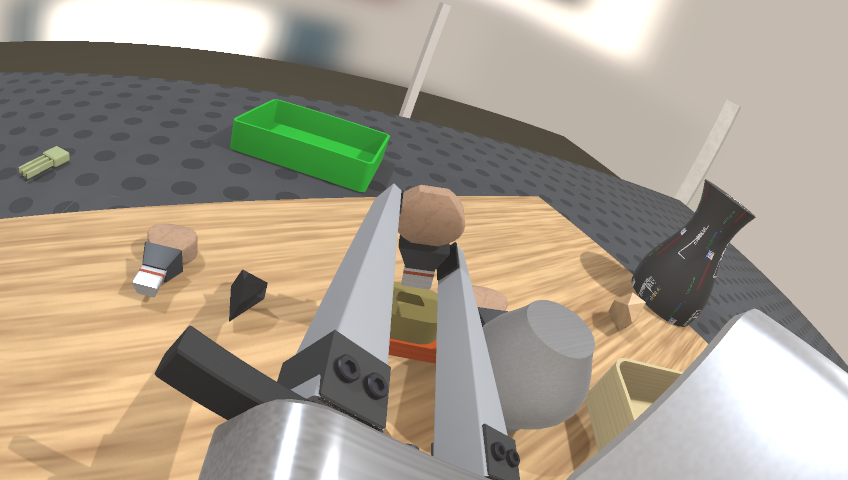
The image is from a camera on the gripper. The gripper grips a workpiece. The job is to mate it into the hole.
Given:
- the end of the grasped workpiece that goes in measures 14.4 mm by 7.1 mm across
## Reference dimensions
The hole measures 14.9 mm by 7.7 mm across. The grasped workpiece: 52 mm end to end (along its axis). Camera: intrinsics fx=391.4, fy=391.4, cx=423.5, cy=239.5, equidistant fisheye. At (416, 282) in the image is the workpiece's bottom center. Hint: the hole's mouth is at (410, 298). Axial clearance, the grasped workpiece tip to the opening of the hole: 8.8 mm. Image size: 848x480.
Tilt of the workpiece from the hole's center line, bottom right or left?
Right
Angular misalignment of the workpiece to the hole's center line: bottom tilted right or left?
Right
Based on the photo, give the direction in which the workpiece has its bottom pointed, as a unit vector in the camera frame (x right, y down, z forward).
[-0.16, 0.78, 0.61]
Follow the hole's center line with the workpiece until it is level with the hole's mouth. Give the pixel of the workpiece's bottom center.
(410, 295)
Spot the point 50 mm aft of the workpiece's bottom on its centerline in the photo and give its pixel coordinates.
(433, 195)
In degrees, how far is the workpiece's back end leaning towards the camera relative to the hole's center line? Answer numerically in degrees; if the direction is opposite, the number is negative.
8
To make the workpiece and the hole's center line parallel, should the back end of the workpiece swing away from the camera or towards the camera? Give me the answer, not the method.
Away
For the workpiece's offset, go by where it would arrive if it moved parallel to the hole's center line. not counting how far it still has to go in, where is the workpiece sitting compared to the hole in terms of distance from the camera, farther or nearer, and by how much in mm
farther, 2.0 mm
